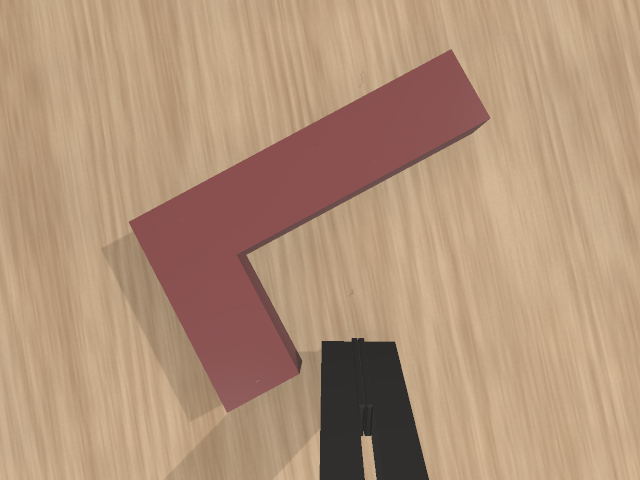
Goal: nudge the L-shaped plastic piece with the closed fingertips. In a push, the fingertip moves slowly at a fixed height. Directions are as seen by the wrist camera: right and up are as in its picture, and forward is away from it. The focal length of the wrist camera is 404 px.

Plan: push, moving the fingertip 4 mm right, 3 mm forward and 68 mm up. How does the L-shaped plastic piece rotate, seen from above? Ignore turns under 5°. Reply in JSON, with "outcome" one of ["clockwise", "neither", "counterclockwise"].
{"outcome": "counterclockwise"}
